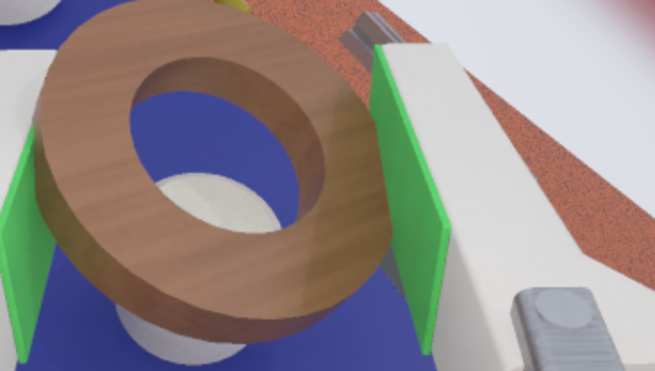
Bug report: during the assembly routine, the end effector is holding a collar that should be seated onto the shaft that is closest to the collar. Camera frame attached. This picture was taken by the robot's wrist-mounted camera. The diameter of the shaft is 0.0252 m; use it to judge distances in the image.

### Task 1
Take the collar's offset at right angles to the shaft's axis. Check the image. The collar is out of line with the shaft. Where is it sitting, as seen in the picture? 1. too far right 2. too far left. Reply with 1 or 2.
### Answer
2
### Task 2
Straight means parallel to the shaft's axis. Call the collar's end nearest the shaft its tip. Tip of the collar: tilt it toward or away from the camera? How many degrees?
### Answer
Away, 4°
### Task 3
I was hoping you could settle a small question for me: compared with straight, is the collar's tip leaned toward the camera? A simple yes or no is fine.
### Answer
Yes
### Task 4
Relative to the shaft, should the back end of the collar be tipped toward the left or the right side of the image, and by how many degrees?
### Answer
Toward the left side, 14 degrees
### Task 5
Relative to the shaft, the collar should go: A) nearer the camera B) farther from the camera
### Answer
A
